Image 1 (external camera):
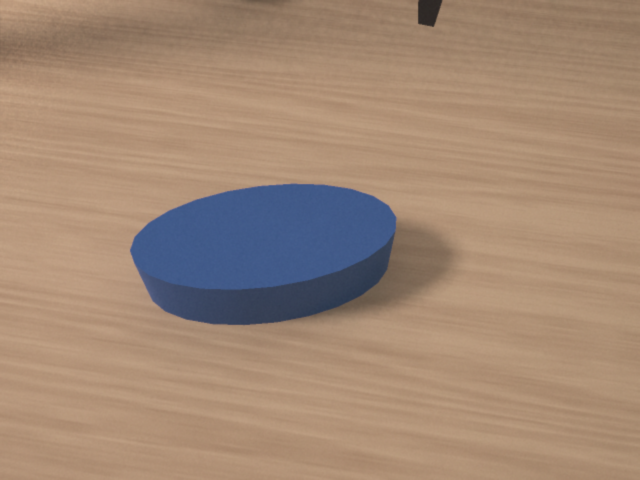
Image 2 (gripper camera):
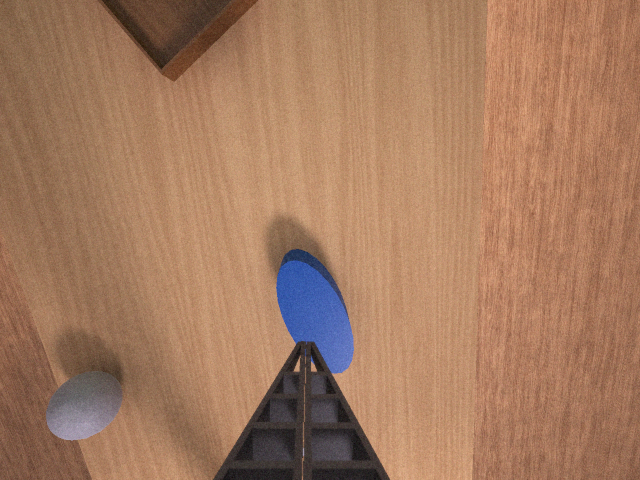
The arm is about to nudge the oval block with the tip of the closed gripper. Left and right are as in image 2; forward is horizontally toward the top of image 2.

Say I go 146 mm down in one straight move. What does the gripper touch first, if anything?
The oval block
